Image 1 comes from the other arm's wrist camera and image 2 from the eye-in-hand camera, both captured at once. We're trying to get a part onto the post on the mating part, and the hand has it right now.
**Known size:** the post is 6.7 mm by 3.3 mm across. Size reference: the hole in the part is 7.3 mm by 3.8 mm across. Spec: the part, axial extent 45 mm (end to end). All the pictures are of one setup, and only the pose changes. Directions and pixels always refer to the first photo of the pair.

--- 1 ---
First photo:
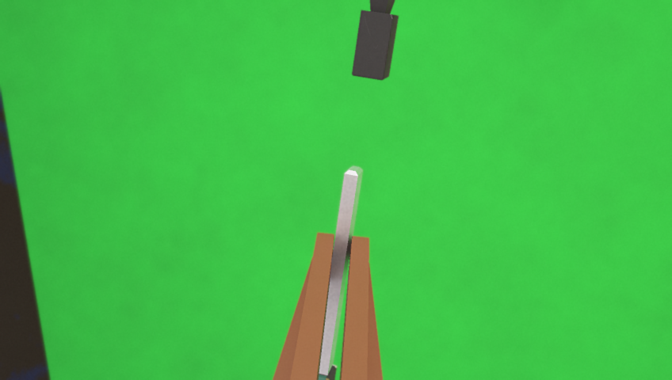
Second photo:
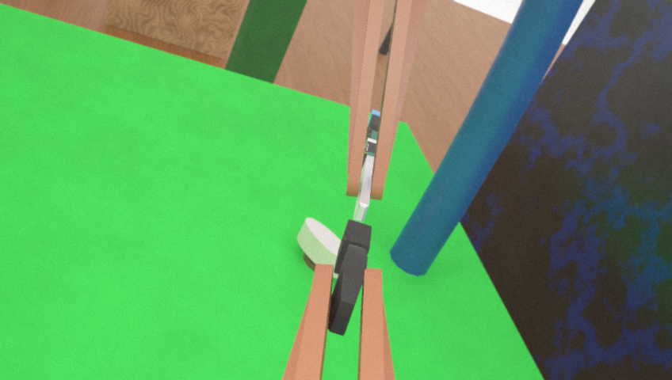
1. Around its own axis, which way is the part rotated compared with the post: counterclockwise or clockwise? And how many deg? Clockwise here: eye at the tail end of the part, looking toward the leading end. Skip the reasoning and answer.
counterclockwise, 1.0°
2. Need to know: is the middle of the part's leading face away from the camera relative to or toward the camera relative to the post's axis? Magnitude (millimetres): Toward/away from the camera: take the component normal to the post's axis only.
toward, 1.1 mm
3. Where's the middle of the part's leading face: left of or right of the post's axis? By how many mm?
right, 0.6 mm
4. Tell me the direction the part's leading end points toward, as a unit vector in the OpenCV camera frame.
[-0.14, 0.95, 0.26]

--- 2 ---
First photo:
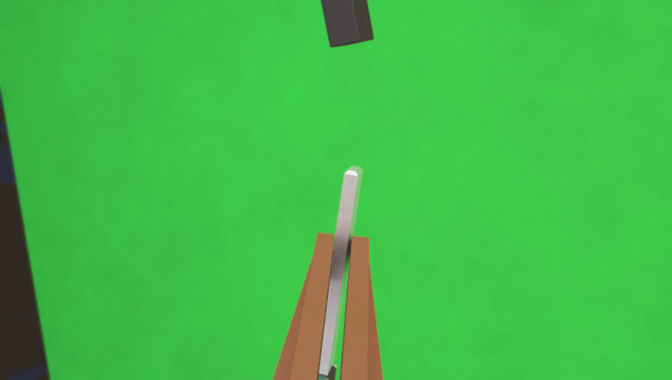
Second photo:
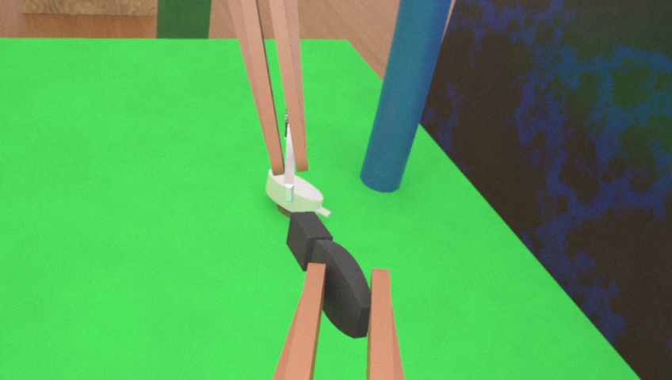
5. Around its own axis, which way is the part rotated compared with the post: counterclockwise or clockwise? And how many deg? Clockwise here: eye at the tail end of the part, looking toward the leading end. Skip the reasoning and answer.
clockwise, 7.0°
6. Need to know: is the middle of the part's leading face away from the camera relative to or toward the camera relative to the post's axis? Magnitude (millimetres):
toward, 4.2 mm
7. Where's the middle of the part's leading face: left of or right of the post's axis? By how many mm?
left, 4.6 mm
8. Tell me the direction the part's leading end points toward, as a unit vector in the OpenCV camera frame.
[0.20, 0.96, 0.19]
